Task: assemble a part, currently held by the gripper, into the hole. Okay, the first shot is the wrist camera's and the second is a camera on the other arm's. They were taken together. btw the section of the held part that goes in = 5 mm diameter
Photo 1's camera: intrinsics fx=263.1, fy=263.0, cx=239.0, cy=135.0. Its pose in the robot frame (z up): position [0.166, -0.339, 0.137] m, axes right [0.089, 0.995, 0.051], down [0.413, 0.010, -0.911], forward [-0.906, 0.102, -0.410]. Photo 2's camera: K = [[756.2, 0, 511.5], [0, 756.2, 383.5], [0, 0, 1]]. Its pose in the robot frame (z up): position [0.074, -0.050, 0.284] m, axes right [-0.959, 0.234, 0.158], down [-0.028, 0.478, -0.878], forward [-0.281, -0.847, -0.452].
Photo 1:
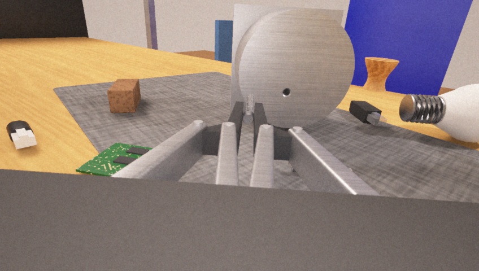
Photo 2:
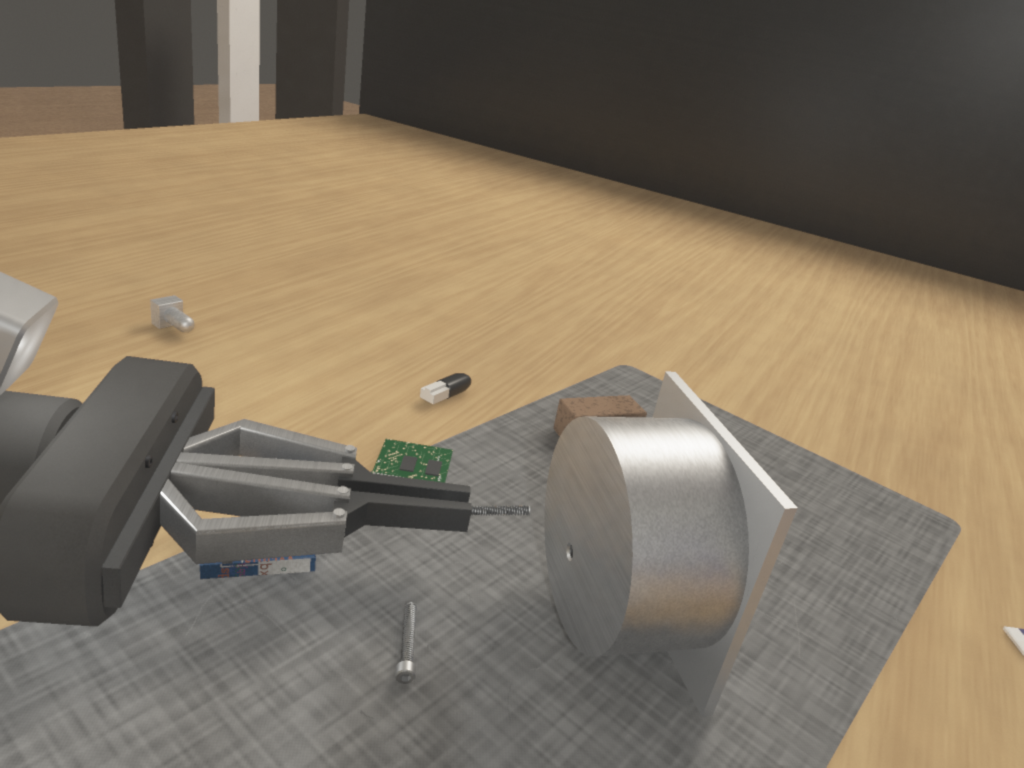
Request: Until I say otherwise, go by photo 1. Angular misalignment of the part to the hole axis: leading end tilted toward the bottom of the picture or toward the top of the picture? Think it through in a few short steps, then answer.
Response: Leading end at (250, 96)
30 mm back along its center line: (248, 113)
If it were straight, that would be at (256, 109)
The difference has a component of 4.7 px toward the bottom of the picture
At about 1.4 px/mm, that's 4.7 / 1.4 = 3.4 mm
Its rear end leans asin(3.4 / 30) = 7° that way, so its leading end points toward the top of the picture
=> Up
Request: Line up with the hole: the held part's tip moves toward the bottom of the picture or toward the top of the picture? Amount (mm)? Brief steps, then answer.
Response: Leading end at (250, 96), hole at (286, 92)
Gap along the axis ≈ 9.0 mm
Pushed straight in, it lands at (249, 93)
Its miss has a component of 0.4 px toward the bottom of the picture
Scale that way ≈ 1.2 px/mm
Offset = 0.4 / 1.2 = 0.3 mm
=> 0.3 mm up
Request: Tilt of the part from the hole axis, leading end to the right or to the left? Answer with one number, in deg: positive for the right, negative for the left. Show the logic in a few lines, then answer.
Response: Leading end at (250, 96)
30 mm back along its center line: (248, 113)
If it were straight, that would be at (256, 109)
The difference has a component of 7.6 px to the left
At about 1.47 px/mm, that's 7.6 / 1.47 = 5.2 mm
Its rear end leans asin(5.2 / 30) = 10° that way, so its leading end points to the right
=> 10
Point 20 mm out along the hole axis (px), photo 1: (293, 99)
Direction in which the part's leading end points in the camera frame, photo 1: [0.09, -0.51, 0.85]
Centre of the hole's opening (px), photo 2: (569, 551)
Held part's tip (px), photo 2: (529, 510)
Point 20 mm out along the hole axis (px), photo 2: (524, 553)
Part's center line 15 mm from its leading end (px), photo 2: (496, 510)
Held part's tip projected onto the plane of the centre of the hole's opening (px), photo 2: (548, 509)
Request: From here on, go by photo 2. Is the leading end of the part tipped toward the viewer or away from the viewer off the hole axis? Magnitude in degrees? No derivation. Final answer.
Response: 12 deg toward
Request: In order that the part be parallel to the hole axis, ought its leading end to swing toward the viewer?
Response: No
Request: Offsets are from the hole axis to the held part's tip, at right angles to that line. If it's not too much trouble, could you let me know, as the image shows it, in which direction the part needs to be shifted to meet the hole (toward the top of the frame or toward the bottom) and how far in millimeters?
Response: Toward the bottom of the frame, 18.2 mm
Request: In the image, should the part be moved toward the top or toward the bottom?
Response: Bottom
